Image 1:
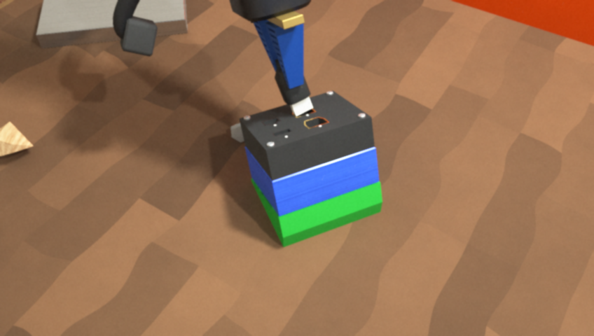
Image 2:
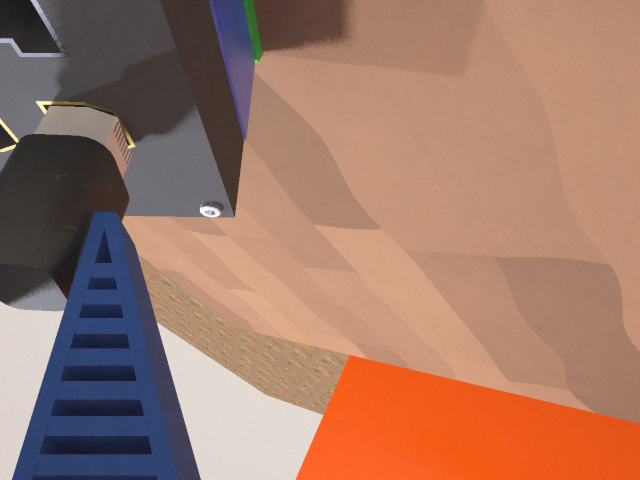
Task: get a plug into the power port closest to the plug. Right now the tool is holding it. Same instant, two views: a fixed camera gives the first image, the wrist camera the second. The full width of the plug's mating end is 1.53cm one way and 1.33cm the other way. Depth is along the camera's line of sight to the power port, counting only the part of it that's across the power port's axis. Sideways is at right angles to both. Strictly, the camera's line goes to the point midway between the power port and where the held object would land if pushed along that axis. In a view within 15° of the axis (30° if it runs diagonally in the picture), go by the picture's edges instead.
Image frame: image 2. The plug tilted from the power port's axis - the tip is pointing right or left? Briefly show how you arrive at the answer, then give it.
Tip at x=94, y=135
30 mm back along its center line: x=43, y=246
If it were straight, that would be at x=59, y=263
The difference has a component of 19.8 px left
At about 6.0 px/mm, that's 19.8 / 6.0 = 3.3 mm
Its tail end leans asin(3.3 / 30) = 6° that way, so its tip points right
Final answer: right
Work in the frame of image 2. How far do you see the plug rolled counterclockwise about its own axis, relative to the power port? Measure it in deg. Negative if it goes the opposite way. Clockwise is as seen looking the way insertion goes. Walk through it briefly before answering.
Across its tip, its midline runs from x=63, y=134 to x=125, y=136
Matched to the power port, that would run from x=64, y=134 to x=124, y=135
So it's rolled about 2° clockwise
Final answer: -2
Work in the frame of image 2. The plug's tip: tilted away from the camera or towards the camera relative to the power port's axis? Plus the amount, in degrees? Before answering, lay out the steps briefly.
If it were straight, the plug would be seen about 57° from end-on
It's seen about 47° from end-on
Its tail end leans 57 - 47 = 10° towards the camera, so its tip points away from the camera
Final answer: 10 deg away
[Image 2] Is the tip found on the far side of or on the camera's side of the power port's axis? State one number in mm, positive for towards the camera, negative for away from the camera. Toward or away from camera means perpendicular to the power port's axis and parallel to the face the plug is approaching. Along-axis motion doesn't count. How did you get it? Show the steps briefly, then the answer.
Image 2: tip at x=94, y=135, power port at x=90, y=129
Image 1: tip at x=301, y=109, power port at x=302, y=111
Let g be the gap along the axis, d the offset away from image 2's camera, and s the offset to the right in image 2
s ≈ 1.0 mm
In image 2 it looks 1.0 mm out along the axis: 0.83 g + 0.56 d = 1.0
In image 1 it looks -0.5 mm across the axis (right is positive): 0.98 d + 0.21 s = -0.5
Solving: g = 1.7 mm, d = -0.7 mm
Final answer: 0.7
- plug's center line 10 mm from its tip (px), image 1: x=297, y=99
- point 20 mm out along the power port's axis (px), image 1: x=299, y=88
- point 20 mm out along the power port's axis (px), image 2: x=68, y=209
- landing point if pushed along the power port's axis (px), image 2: x=96, y=128
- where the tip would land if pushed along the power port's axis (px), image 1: x=302, y=111
